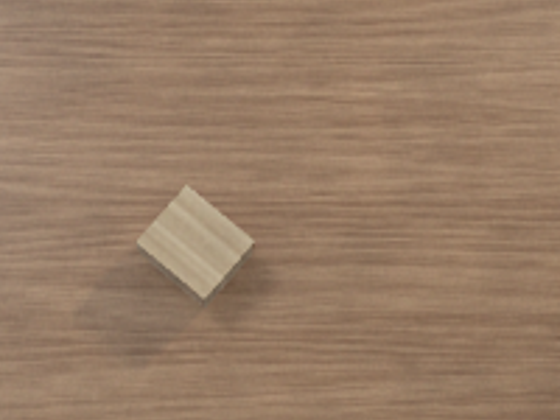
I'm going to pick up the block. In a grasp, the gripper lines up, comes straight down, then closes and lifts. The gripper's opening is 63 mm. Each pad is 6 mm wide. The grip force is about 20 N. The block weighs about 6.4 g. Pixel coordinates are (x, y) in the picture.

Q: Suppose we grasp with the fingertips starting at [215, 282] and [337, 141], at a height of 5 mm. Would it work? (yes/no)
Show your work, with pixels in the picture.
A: Way in: a finger hits the block at [220, 281].
Answer: no
